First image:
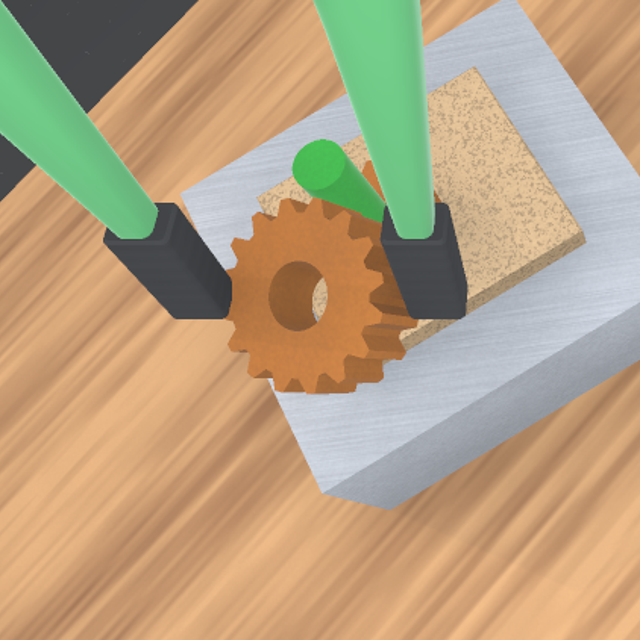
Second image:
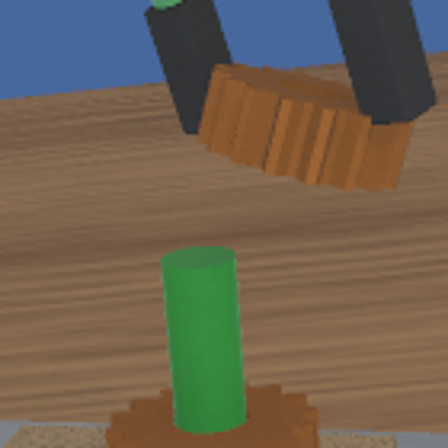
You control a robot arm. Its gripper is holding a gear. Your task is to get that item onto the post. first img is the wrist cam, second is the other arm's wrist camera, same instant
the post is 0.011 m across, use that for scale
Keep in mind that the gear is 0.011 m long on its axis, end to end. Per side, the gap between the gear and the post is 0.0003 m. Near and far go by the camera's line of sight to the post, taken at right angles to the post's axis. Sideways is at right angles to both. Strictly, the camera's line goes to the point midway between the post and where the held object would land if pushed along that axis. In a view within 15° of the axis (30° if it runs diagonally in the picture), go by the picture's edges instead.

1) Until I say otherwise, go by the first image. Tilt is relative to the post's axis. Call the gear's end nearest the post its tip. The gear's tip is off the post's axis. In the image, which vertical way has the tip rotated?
Up
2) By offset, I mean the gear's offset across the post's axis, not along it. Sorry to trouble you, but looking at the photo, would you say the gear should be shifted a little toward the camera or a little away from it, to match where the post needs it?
away
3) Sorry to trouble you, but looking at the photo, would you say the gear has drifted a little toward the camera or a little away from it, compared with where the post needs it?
toward
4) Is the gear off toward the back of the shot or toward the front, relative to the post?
Toward the front
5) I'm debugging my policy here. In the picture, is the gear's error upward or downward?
Downward
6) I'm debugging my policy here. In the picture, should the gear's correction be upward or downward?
Upward
